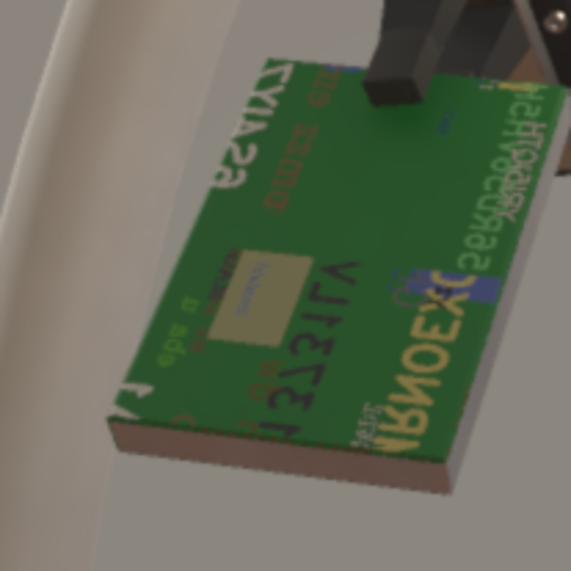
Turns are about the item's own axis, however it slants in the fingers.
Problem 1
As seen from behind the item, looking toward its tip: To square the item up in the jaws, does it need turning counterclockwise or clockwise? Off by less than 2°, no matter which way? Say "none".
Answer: clockwise
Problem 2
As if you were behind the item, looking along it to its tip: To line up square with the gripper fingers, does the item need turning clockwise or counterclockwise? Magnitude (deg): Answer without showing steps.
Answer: 13° clockwise
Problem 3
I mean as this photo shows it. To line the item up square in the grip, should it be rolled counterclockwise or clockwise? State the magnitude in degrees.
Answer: 13° counterclockwise
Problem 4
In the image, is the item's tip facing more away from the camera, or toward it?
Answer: toward
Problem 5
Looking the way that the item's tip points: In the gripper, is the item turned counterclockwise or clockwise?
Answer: counterclockwise
